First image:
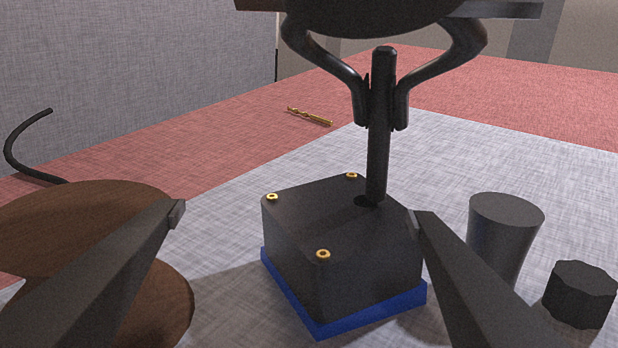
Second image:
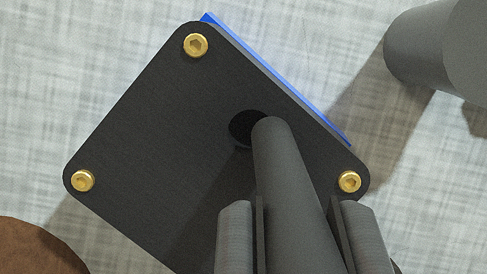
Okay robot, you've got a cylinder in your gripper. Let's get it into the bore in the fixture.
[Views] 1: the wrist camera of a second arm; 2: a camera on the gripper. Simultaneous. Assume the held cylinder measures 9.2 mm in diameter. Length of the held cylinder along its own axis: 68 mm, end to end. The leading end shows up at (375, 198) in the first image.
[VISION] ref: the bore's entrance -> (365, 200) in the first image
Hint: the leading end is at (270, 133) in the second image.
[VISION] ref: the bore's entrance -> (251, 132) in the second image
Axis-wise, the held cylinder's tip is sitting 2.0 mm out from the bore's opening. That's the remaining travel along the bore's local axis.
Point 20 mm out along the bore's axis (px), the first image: (366, 160)
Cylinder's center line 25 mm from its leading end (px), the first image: (378, 149)
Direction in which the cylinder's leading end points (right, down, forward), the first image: [0.03, 0.84, 0.54]
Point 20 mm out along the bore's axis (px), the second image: (252, 160)
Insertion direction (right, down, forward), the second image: [0.00, -0.27, 0.96]
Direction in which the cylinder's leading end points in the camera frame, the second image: [-0.03, -0.35, 0.93]
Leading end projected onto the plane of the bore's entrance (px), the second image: (270, 131)
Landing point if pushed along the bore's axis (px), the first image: (375, 202)
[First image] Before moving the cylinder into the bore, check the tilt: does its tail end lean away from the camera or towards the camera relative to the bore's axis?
Towards
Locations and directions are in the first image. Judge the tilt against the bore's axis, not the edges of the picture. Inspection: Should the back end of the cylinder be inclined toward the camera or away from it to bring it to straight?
The back end should be inclined 5° away from the camera.
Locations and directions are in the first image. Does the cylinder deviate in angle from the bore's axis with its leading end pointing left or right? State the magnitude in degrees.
0°
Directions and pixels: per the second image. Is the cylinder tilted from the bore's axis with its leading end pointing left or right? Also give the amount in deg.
2° left
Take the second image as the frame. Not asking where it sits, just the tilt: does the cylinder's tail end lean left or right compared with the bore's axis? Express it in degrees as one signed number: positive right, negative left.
+2
